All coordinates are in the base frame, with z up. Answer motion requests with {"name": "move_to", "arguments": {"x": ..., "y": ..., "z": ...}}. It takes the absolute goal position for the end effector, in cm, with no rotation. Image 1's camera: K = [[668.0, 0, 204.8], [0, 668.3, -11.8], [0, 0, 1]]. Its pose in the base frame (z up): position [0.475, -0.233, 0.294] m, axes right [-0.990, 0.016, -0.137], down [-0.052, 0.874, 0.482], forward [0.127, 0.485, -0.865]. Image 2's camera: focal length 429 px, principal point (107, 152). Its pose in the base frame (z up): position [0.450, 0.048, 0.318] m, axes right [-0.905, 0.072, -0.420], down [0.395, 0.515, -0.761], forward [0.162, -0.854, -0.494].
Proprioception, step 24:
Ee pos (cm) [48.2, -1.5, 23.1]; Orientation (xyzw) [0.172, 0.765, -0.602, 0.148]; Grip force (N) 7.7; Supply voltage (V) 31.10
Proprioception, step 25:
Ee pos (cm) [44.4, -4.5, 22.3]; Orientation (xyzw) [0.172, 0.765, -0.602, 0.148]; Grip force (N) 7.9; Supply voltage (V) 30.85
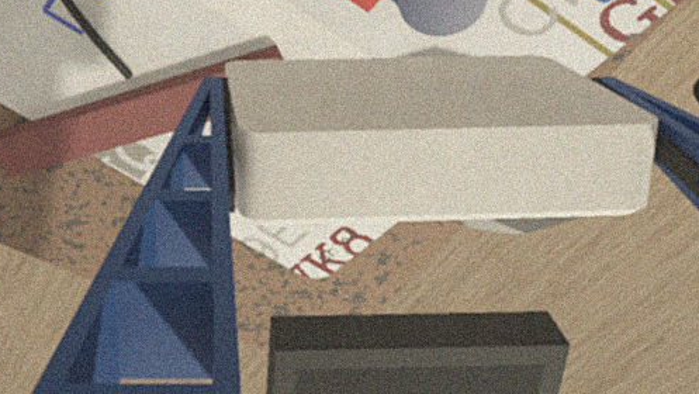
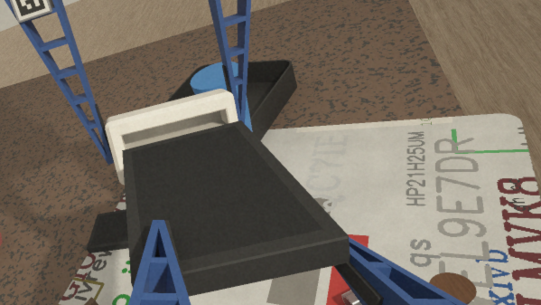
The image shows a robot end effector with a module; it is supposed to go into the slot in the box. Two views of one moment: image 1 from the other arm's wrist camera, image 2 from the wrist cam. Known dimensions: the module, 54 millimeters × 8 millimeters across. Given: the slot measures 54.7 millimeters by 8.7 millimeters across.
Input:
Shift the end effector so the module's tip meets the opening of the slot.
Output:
{"name": "move_to", "arguments": {"x": 44.5, "y": -7.2, "z": 21.4}}

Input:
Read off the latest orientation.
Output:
[0.172, 0.765, -0.602, 0.148]

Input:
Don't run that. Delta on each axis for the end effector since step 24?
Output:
[-3.8, -3.0, -0.8]
